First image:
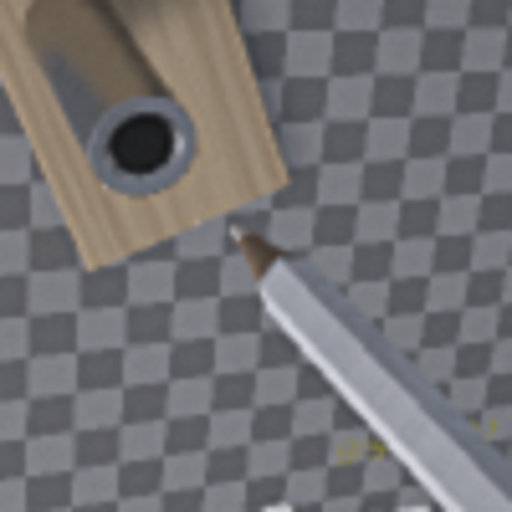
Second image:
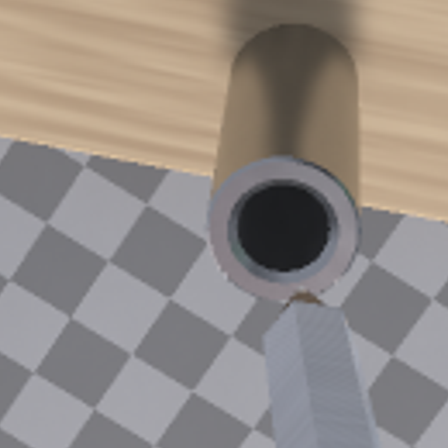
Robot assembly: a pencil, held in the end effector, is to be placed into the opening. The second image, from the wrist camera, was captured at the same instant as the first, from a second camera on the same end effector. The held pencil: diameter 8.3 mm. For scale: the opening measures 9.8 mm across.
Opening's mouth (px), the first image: (144, 148)
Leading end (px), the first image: (234, 226)
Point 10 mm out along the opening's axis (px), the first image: (162, 177)
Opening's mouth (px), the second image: (283, 231)
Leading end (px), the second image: (300, 291)
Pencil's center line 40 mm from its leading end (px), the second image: (327, 439)
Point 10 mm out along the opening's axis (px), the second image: (280, 266)
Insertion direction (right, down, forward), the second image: [0.08, -0.28, 0.96]
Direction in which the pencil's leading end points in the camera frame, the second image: [0.01, -0.18, 0.98]
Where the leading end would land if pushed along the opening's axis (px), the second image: (305, 191)
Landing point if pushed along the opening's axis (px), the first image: (178, 143)
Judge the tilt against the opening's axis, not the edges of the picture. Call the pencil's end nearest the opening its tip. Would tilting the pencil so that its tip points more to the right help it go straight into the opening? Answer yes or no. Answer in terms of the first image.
yes
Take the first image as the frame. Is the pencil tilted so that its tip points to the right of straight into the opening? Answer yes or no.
no
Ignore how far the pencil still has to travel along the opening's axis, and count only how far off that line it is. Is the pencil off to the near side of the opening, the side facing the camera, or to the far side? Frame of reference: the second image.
near
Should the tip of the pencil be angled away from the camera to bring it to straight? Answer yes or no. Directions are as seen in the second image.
no
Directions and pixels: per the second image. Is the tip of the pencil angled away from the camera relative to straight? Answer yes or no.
yes
